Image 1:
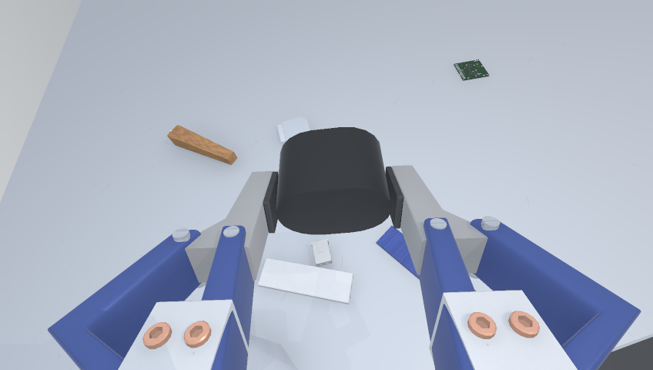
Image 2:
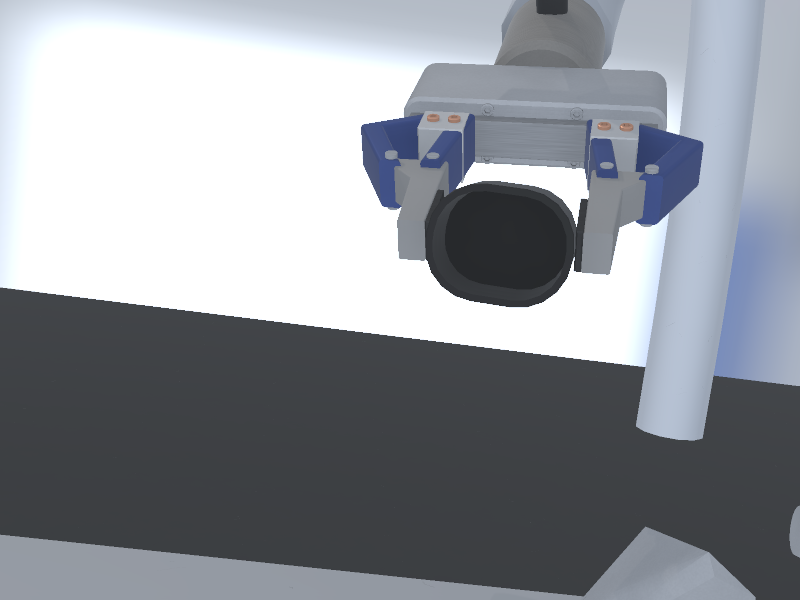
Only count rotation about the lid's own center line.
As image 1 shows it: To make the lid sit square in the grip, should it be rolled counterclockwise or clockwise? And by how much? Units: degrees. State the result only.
Clockwise, 4 deg

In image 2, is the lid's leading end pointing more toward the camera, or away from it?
Toward
